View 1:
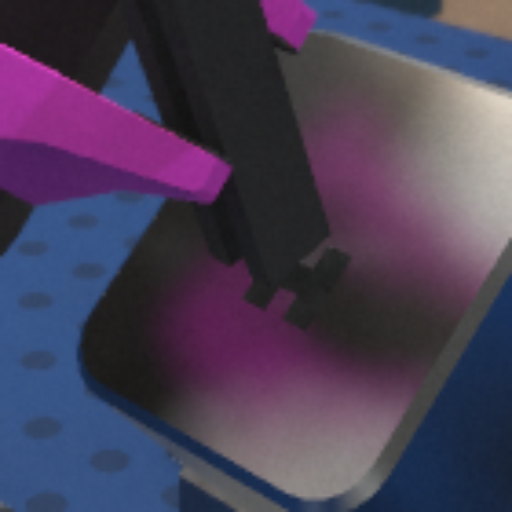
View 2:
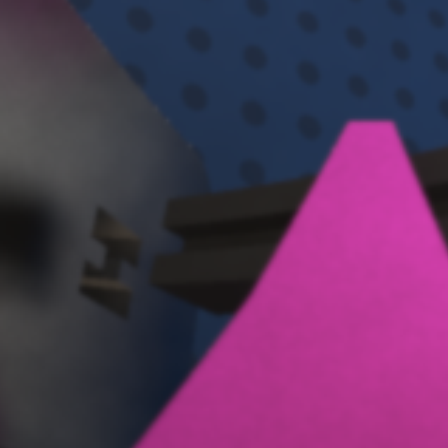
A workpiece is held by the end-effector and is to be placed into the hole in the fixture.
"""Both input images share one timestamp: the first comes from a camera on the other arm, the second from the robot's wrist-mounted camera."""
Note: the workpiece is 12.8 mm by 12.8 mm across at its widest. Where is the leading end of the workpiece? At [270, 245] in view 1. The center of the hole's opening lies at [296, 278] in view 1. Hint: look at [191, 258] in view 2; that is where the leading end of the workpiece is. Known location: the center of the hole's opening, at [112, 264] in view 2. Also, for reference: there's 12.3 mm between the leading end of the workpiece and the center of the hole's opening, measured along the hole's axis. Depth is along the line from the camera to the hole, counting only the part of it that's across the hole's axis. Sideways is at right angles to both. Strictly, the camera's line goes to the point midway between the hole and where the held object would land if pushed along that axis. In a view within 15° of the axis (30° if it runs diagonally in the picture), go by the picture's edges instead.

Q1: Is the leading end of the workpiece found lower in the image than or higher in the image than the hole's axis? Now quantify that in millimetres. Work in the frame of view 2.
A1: 1.8 mm higher
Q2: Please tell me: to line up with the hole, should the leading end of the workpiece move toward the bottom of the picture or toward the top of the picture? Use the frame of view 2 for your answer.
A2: down
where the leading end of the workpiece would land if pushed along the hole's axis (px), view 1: [305, 282]
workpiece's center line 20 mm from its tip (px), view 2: [307, 247]
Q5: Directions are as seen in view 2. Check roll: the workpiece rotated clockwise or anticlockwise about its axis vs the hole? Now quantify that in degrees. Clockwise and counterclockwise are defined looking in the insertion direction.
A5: 2 degrees clockwise
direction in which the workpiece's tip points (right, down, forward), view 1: [0.26, 0.76, 0.60]
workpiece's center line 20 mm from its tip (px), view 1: [236, 142]
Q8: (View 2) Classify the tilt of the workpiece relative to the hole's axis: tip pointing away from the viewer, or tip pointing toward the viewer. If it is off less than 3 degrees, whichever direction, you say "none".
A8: away
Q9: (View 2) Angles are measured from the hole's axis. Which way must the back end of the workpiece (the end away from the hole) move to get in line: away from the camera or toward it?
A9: Away from the camera
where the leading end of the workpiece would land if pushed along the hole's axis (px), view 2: [114, 252]
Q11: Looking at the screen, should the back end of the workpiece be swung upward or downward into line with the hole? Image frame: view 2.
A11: downward
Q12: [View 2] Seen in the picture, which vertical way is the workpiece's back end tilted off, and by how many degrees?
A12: Up, 5°
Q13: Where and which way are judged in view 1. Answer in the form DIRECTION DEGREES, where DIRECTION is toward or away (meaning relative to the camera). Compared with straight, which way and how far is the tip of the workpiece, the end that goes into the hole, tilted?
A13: toward 7
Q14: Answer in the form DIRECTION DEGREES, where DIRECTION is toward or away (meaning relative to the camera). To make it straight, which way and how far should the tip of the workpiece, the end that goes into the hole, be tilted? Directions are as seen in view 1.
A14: away 7
